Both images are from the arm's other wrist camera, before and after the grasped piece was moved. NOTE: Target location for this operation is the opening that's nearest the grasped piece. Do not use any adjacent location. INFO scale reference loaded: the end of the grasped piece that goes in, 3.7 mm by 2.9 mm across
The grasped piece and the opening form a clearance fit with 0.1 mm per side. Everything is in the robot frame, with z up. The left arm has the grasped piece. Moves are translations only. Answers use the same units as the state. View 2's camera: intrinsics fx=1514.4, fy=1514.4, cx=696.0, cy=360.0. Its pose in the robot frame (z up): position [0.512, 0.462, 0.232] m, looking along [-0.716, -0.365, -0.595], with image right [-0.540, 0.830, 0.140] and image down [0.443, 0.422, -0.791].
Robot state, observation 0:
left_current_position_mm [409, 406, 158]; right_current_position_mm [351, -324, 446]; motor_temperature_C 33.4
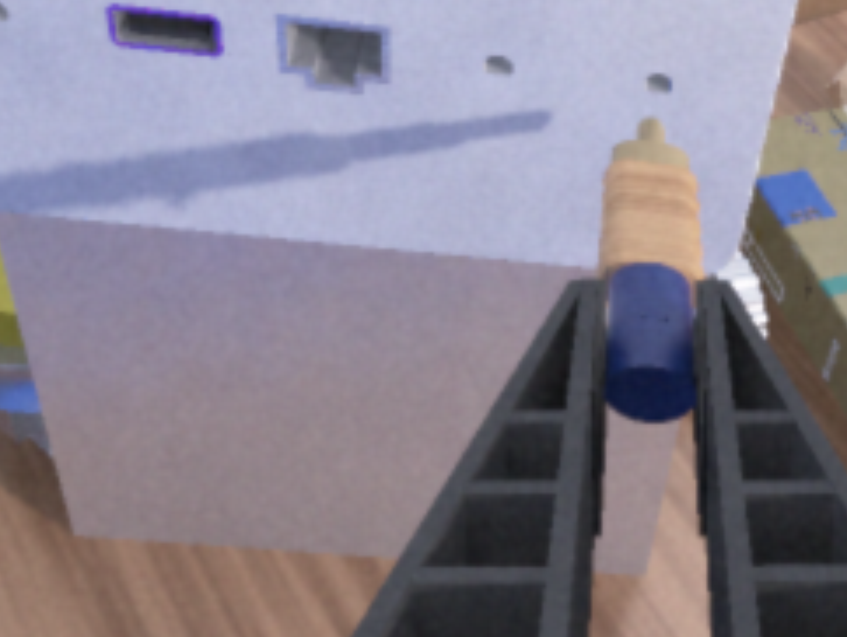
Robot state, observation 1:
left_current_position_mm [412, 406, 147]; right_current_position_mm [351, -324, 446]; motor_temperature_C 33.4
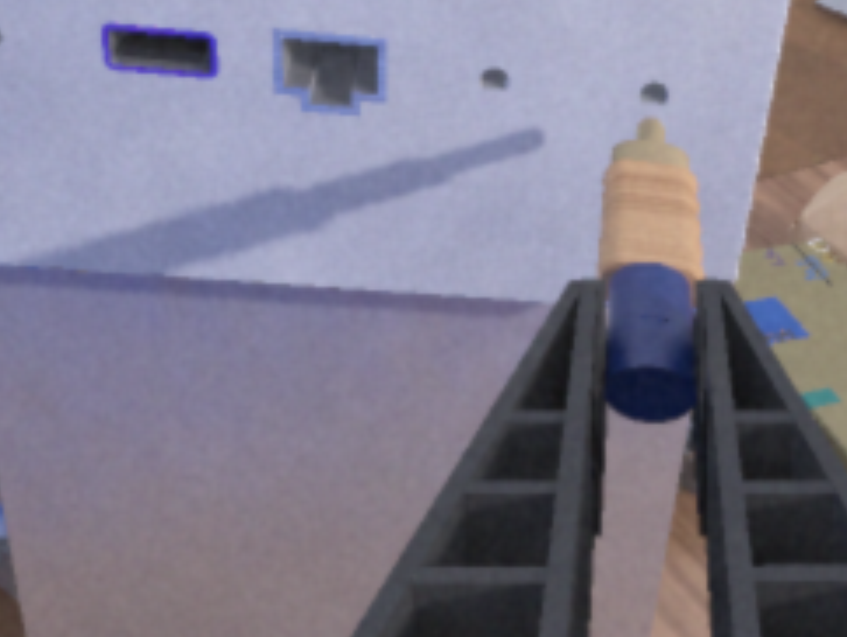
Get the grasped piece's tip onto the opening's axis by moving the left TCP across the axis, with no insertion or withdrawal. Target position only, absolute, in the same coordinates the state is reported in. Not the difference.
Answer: [411, 407, 147]
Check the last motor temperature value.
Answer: 33.4 C
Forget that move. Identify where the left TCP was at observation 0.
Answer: [409, 406, 158]
